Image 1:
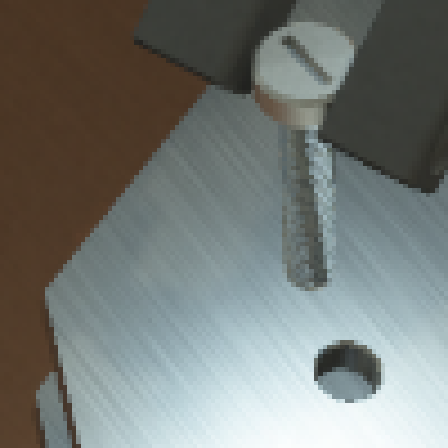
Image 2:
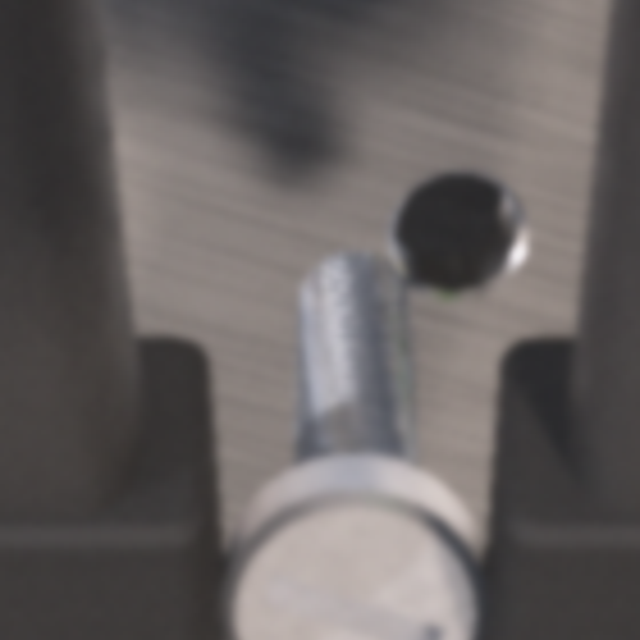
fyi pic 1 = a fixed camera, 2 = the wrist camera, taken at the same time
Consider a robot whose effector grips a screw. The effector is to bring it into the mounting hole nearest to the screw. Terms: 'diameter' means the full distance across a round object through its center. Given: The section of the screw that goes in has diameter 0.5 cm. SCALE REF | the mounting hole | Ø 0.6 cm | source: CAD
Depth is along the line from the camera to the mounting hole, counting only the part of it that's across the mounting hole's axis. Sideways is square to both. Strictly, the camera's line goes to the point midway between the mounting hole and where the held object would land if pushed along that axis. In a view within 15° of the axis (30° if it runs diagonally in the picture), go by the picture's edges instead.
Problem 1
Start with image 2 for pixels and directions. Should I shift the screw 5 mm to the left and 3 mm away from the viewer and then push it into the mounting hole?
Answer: Not yet. That move goes the wrong way. Swing the screw's tail end 7° to the right and 3° away from the viewer, pivoting on its leading end. Move the screw 5 mm to the right and 3 mm away from the viewer. Then slide it straight in.
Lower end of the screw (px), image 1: [310, 270]
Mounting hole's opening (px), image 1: [348, 371]
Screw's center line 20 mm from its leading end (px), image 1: [307, 135]
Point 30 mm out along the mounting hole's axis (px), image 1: [382, 196]
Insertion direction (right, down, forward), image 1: [-0.01, 0.58, 0.82]
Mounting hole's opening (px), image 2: [457, 235]
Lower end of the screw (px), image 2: [355, 300]
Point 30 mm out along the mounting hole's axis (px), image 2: [580, 509]
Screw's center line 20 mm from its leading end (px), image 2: [355, 492]
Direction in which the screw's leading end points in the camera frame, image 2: [0.00, -0.44, 0.90]
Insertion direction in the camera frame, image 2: [-0.13, -0.44, 0.89]
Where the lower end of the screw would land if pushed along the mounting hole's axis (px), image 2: [326, 219]
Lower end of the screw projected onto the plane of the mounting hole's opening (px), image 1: [300, 328]
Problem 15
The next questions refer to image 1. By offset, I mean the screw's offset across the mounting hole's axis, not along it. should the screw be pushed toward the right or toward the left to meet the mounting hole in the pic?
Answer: toward the right
